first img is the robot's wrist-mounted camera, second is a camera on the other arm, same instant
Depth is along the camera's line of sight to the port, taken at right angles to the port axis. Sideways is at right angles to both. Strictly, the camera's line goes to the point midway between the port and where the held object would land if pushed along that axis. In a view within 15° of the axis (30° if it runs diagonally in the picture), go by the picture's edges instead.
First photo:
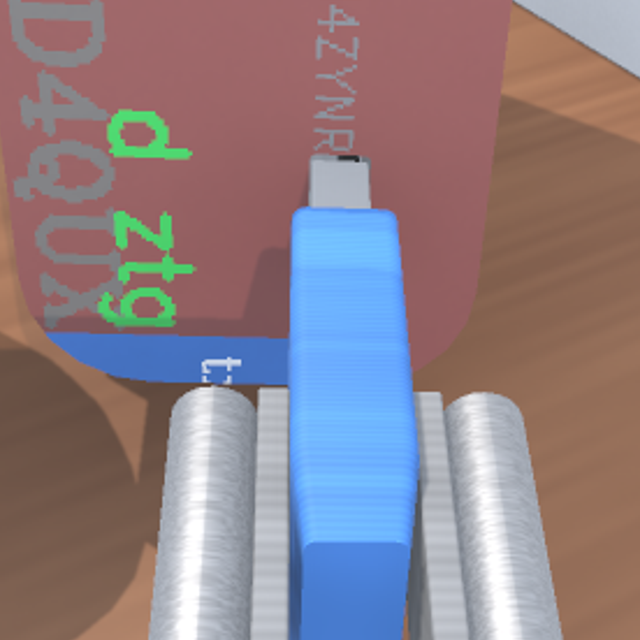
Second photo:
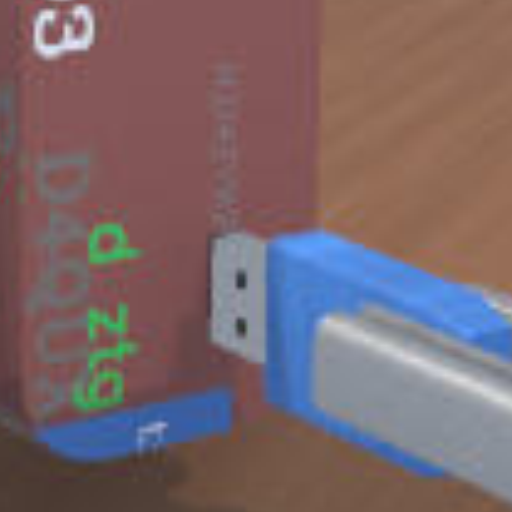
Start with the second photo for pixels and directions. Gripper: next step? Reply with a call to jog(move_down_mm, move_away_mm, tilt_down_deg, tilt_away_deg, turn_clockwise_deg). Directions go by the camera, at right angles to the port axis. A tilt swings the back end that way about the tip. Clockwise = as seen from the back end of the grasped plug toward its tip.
jog(-0.1, 0.0, 0, 0, 0)
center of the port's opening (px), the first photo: [337, 222]
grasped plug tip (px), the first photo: [336, 224]
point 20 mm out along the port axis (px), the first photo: [343, 370]
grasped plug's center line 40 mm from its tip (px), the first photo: [349, 571]
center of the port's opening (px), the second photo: [227, 285]
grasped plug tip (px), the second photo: [227, 287]
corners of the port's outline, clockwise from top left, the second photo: [210, 234], [246, 228], [244, 335], [208, 342]
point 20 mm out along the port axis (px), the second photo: [336, 333]
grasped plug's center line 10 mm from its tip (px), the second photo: [281, 310]
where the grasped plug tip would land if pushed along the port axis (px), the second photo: [226, 286]
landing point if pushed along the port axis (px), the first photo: [336, 223]
